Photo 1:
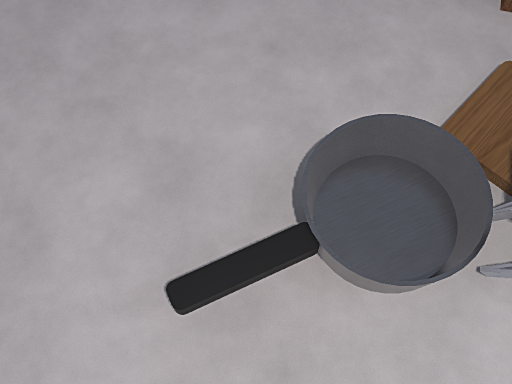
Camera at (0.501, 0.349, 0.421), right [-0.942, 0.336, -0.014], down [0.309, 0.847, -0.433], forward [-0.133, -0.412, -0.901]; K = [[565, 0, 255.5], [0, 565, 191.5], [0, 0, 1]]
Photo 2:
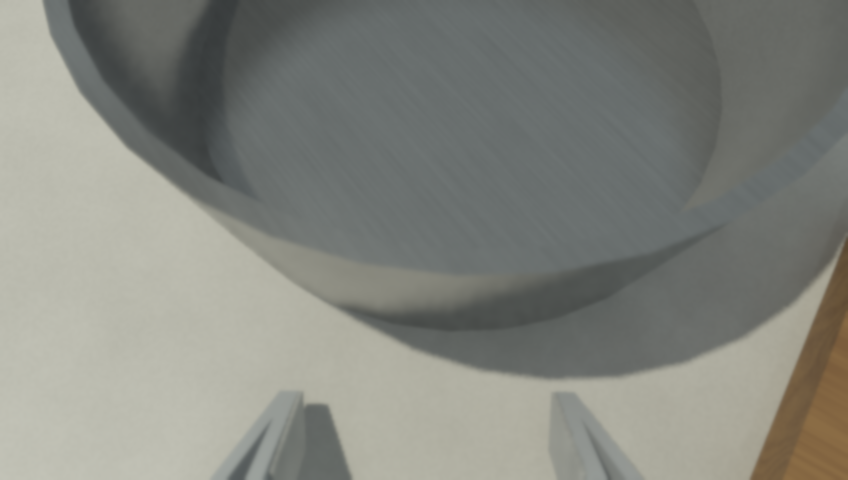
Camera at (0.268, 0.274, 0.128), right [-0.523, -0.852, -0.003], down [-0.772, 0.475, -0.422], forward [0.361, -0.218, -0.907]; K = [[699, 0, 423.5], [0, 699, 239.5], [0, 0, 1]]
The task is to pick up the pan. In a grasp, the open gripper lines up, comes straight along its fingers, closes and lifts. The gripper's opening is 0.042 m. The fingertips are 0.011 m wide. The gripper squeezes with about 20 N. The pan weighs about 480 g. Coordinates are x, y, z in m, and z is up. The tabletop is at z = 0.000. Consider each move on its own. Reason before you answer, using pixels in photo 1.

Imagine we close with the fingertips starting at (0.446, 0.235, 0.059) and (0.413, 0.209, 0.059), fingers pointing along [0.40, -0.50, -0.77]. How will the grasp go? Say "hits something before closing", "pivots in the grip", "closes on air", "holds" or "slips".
Open fingertips: (284, 255) and (314, 207)
Their height above the table: 0.059 m
Way in: clear.
Between the pads: nothing. They close 0.009 m short of it.
Answer: closes on air

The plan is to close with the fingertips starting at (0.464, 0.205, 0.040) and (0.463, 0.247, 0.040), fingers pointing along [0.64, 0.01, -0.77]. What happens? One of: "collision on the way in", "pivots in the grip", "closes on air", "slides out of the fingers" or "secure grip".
Open fingertips: (244, 235) and (266, 288)
Their height above the table: 0.040 m
Way in: clear.
The fingers overlap it by 0.010 m from their tips.
Width at the pads: 0.022 m
Once gripped, the pads press on it about 5° from head-on.
Weight: about 480 g
Center of mass: (379, 214)
That's more twist than the pads can resist.
Answer: pivots in the grip
